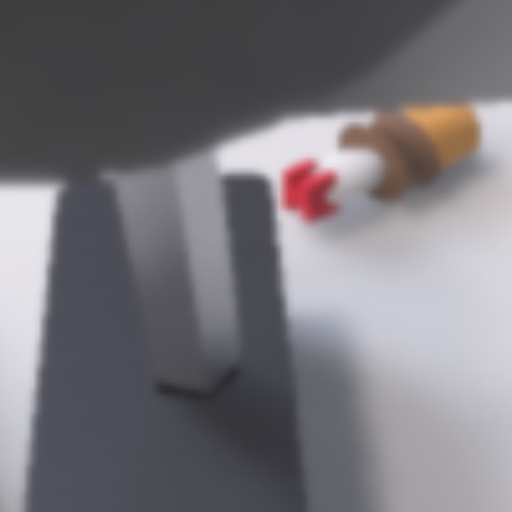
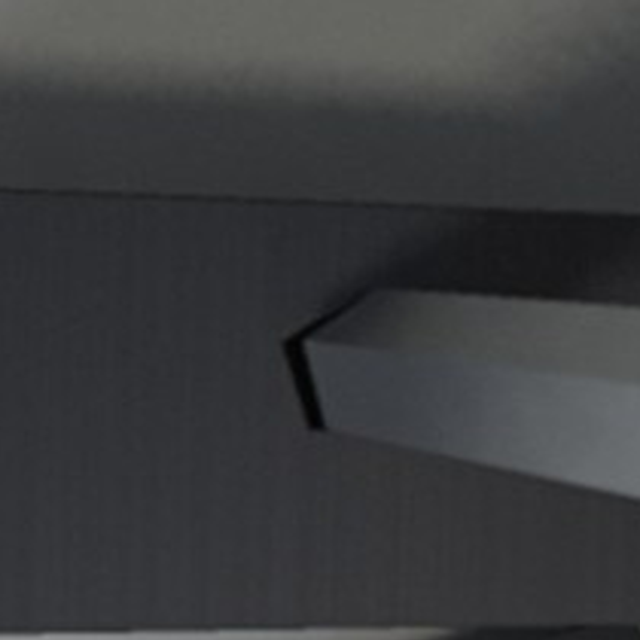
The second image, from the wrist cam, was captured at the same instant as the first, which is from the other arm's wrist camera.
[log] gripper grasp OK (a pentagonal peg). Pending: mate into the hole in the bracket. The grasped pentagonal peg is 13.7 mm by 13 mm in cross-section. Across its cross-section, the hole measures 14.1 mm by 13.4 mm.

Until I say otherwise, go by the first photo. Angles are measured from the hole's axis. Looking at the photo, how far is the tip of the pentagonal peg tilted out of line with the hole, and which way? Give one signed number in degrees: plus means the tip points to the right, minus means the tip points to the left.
2°
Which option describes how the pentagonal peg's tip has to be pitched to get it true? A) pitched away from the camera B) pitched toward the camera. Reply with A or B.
B
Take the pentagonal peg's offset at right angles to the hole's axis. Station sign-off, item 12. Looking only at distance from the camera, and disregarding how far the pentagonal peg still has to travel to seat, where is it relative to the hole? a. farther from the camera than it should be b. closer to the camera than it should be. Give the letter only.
b
